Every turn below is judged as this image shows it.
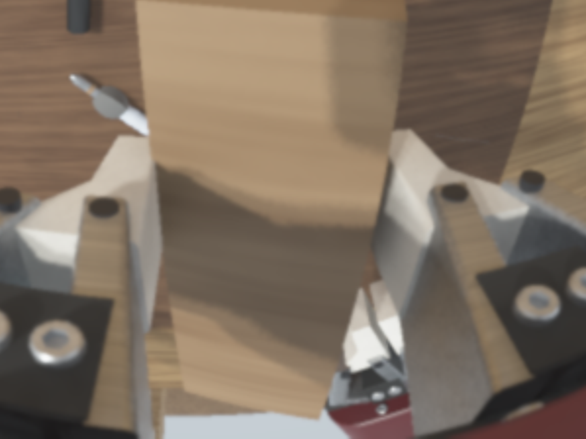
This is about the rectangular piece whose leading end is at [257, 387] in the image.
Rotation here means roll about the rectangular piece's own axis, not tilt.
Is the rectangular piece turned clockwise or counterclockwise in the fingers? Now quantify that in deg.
Clockwise, 19 deg

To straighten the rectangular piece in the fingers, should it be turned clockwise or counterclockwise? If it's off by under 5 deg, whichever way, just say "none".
Counterclockwise
